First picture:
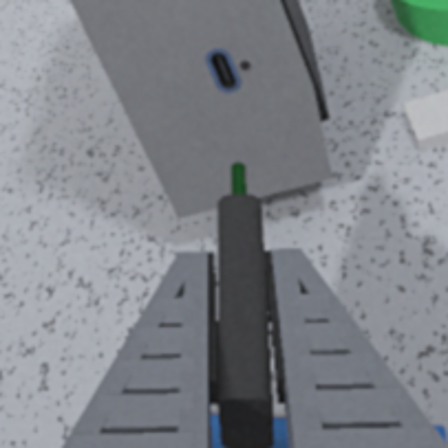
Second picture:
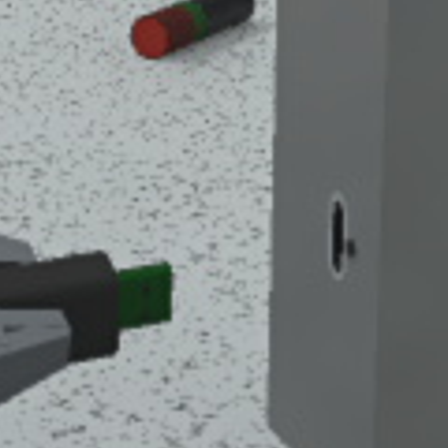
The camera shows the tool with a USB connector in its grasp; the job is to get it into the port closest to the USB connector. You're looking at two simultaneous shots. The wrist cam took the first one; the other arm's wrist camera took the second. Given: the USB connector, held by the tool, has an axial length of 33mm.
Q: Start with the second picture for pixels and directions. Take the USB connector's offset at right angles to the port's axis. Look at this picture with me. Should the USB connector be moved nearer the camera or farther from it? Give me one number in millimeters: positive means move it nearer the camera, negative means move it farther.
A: +0.8 mm

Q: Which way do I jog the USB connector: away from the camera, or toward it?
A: toward

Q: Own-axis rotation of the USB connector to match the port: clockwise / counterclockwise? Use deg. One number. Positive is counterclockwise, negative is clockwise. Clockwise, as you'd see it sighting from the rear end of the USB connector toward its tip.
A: 17

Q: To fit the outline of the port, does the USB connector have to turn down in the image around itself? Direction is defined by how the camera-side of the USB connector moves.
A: No

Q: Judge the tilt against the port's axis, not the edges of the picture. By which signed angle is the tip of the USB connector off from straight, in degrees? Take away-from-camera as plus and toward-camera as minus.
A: -4°

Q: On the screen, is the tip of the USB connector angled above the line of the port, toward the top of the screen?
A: Yes

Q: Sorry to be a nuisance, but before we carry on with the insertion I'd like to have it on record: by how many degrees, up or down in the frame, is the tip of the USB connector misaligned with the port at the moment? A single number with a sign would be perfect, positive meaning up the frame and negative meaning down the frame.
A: +4°
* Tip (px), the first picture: [238, 178]
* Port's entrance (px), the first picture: [223, 70]
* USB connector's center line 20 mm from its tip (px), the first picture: [242, 309]
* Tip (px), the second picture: [170, 291]
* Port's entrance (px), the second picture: [338, 236]
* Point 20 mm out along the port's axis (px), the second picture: [180, 254]
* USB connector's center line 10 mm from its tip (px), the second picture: [86, 307]
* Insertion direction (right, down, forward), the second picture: [0.90, -0.06, 0.43]
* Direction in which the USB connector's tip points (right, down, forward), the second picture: [0.92, -0.13, 0.37]
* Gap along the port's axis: 21.4 mm
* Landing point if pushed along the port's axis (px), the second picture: [339, 271]
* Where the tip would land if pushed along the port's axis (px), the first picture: [233, 86]

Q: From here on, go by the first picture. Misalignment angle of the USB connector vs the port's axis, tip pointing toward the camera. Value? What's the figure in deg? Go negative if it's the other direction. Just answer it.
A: 6
